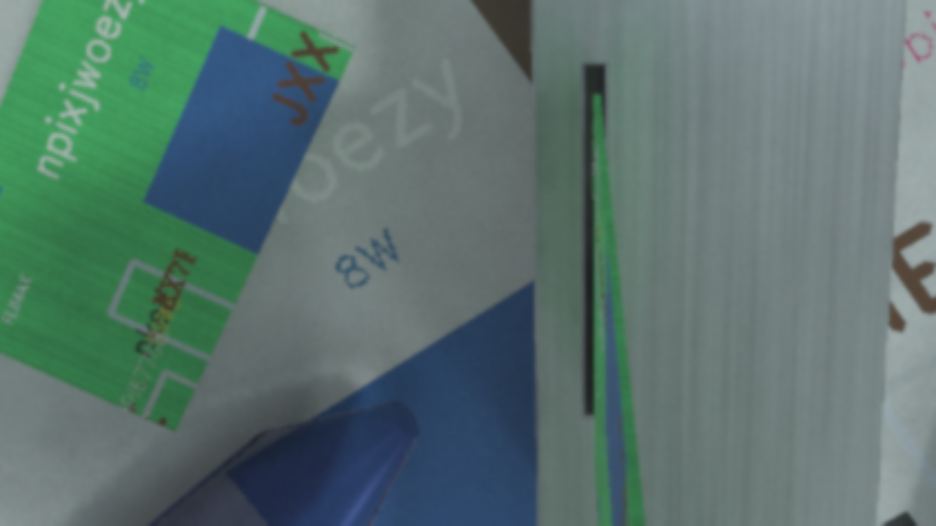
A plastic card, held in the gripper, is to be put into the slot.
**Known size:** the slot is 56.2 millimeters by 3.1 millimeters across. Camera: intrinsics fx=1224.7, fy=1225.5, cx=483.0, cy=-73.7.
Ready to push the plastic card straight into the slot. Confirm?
Yes. It's lined up and straight, so slide it straight in.

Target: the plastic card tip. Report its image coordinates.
(597, 275)

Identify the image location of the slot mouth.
(594, 247)

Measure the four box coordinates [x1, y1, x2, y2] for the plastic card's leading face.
[593, 103, 600, 436]

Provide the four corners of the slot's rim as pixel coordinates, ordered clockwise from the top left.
(583, 66), (605, 66), (605, 417), (584, 416)

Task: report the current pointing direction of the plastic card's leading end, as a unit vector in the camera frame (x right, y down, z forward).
[0.06, -0.21, 0.98]

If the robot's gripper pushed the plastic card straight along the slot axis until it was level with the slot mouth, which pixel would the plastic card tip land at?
(595, 247)

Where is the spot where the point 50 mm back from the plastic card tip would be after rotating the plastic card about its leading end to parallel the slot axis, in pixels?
(613, 516)

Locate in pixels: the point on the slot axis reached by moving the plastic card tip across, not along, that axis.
(596, 276)
